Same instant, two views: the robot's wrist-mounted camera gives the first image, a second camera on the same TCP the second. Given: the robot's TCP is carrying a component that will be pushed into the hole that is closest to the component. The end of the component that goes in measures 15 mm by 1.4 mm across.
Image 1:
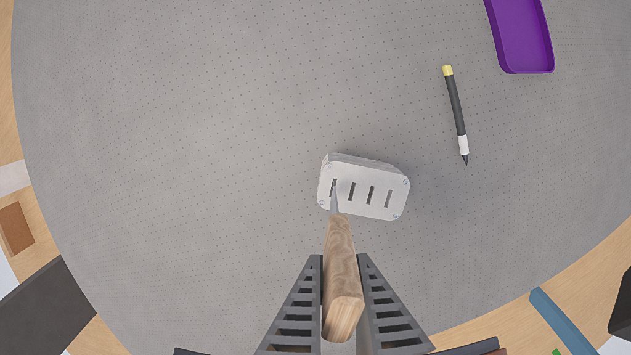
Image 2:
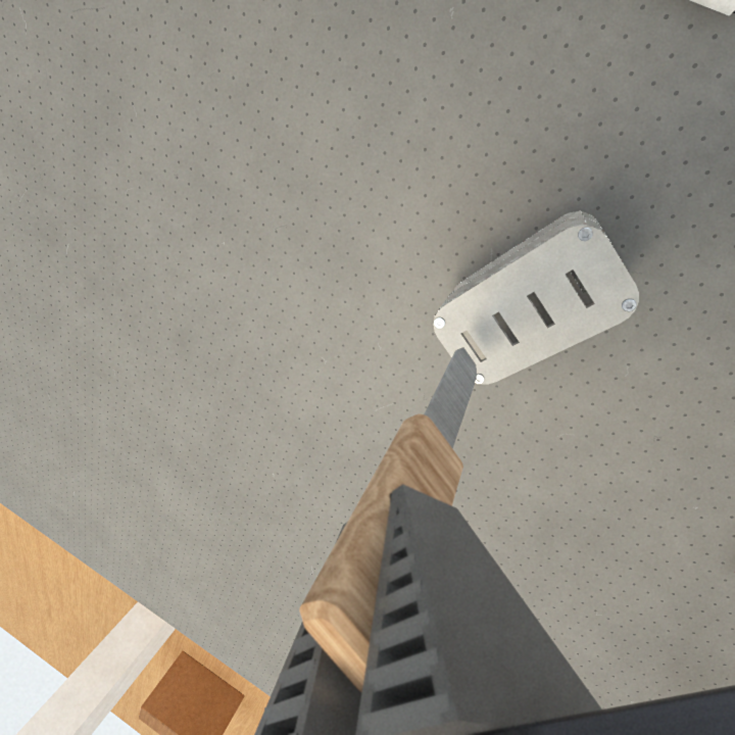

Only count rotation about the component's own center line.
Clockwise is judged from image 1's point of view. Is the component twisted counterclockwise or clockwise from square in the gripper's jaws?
clockwise

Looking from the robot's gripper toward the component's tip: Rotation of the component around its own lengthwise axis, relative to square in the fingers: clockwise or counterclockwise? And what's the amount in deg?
11° clockwise
